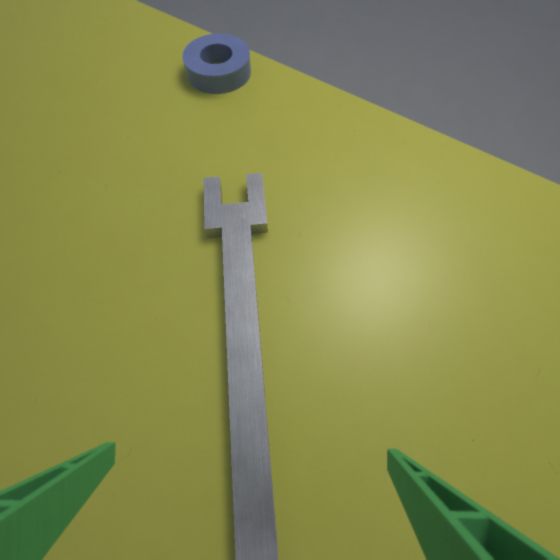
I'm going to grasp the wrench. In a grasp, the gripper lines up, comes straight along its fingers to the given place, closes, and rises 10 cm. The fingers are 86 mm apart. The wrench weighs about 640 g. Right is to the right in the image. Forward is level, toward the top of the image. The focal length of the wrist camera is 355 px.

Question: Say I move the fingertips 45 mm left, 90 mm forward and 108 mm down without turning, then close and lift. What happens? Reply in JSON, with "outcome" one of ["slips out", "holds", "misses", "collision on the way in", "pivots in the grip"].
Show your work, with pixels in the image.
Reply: Open fingertips: [142, 308] and [264, 310]
Their height above the table: 5 mm
Way in: clear.
The fingers overlap it by 11 mm from their tips.
Width at the pads: 21 mm
Once gripped, the pads press on it head-on.
Weight: about 640 g
Center of mass: [242, 313]
The pads can hold that.
Answer: {"outcome": "holds"}
